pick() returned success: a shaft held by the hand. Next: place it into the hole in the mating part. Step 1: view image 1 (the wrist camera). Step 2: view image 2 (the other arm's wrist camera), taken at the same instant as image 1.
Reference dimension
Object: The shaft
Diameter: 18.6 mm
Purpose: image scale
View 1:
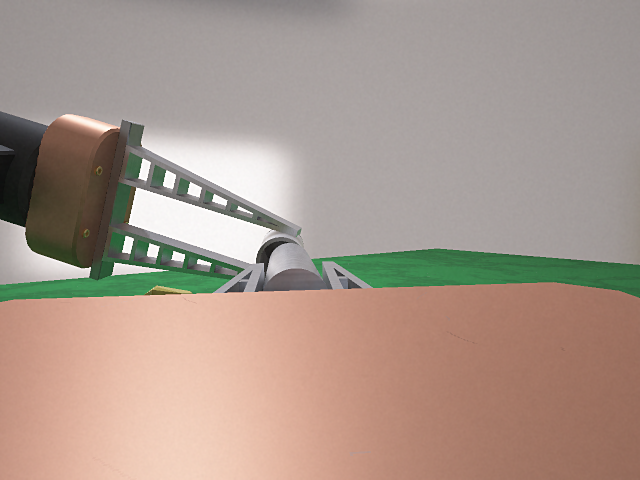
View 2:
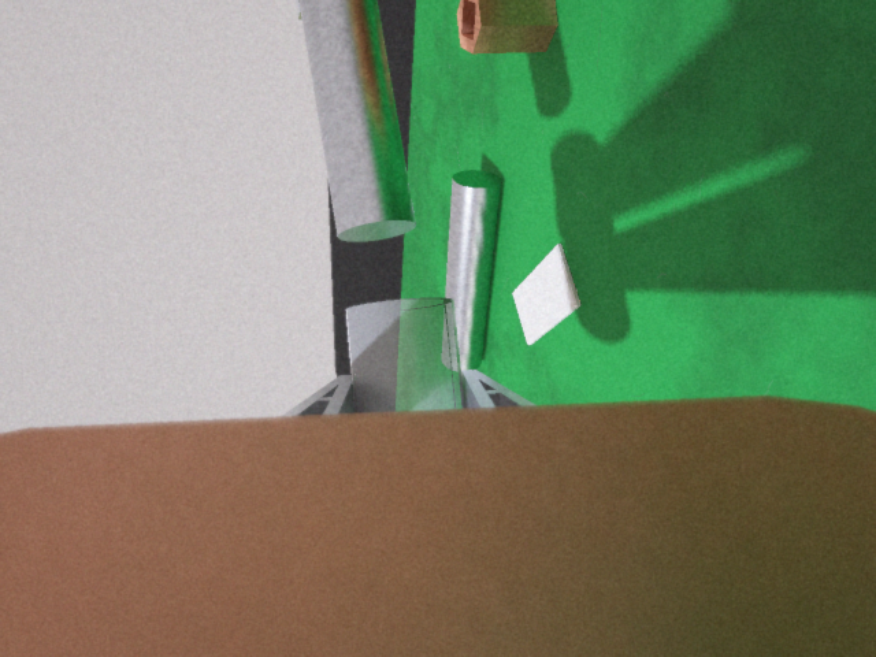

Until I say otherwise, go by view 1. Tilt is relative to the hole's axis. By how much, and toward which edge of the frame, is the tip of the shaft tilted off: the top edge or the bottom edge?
4° toward the bottom edge
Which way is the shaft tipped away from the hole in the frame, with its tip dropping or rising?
dropping
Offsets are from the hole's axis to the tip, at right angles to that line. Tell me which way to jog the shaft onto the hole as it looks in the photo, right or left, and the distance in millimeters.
Left, 4.3 millimeters
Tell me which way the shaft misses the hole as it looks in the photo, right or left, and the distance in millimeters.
Right, 4.3 millimeters
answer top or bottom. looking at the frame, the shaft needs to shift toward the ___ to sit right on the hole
bottom
